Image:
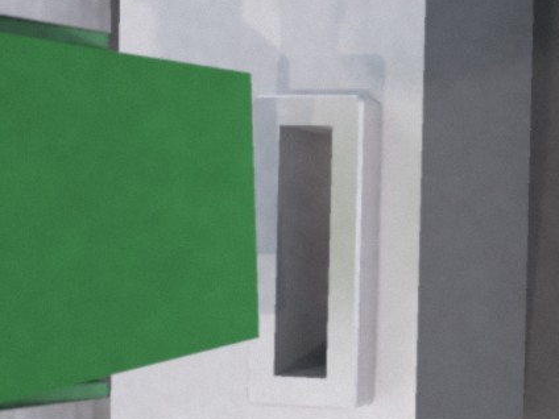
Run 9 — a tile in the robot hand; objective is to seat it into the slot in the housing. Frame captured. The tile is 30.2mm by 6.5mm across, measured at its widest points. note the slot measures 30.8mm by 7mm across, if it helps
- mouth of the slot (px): (302, 251)
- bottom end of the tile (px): (230, 206)
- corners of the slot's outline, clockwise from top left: (279, 125), (332, 125), (326, 378), (273, 376)
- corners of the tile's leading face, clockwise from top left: (200, 74), (252, 73), (260, 337), (209, 336)
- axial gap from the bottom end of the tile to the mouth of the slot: 9.0 mm
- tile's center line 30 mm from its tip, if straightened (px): (41, 195)
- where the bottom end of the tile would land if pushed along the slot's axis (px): (271, 208)

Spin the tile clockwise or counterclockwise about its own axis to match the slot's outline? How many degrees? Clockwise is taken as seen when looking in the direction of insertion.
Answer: clockwise, 1 degree

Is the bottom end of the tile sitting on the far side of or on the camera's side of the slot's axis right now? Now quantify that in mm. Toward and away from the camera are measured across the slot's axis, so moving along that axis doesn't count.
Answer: far side, 4.3 mm

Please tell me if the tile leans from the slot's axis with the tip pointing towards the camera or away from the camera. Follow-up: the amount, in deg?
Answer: 0 degrees

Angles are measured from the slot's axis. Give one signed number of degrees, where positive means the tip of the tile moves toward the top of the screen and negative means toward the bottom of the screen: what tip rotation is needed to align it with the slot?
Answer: -3

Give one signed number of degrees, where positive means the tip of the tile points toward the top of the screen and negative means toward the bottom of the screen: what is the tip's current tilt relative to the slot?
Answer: 3
